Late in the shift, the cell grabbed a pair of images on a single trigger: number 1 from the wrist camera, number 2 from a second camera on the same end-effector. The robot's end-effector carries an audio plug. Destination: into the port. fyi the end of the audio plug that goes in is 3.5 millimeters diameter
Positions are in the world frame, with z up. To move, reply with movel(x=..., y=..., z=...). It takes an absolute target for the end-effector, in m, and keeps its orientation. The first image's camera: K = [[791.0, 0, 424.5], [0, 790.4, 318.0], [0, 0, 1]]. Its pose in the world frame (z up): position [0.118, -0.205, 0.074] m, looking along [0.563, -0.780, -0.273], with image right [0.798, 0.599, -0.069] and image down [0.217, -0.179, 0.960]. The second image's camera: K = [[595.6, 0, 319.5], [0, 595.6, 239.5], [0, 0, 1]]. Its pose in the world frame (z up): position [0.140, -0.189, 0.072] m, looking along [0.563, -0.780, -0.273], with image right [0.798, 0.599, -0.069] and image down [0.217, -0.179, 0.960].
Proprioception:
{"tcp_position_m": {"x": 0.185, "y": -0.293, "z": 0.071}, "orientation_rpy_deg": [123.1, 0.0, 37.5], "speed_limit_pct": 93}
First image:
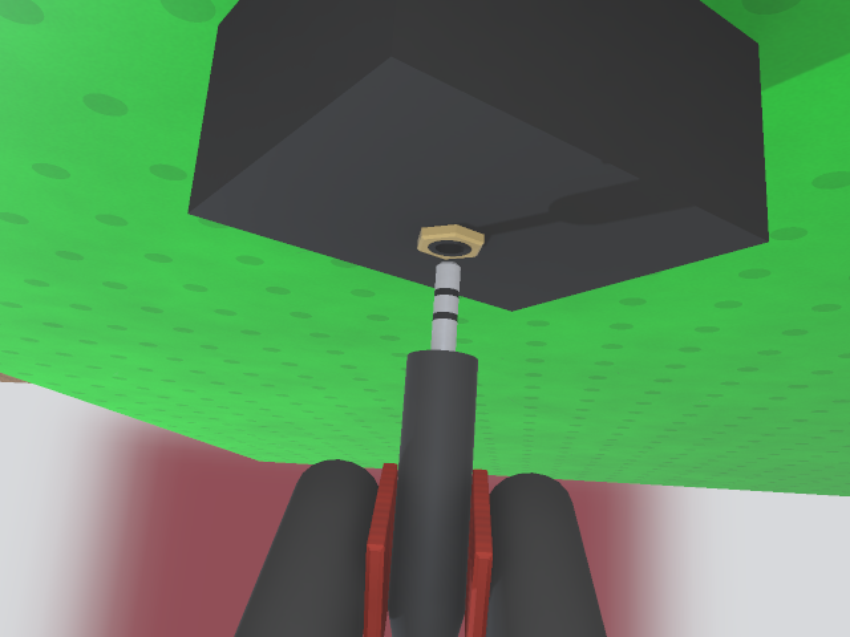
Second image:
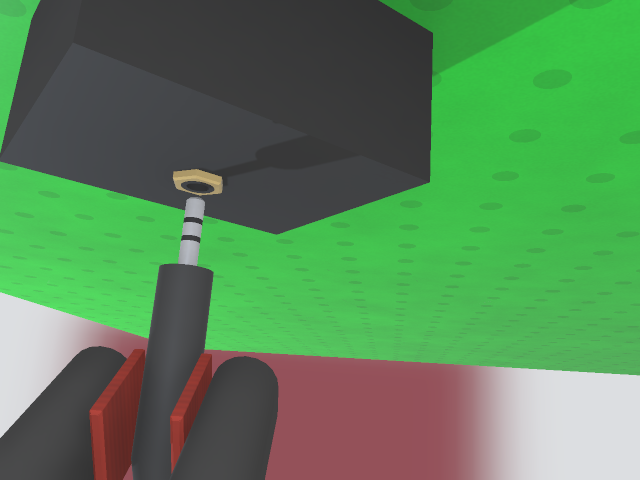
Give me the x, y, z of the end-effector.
{"x": 0.185, "y": -0.293, "z": 0.071}

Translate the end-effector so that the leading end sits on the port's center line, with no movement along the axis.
movel(x=0.185, y=-0.293, z=0.071)

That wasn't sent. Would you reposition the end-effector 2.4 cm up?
movel(x=0.185, y=-0.293, z=0.095)
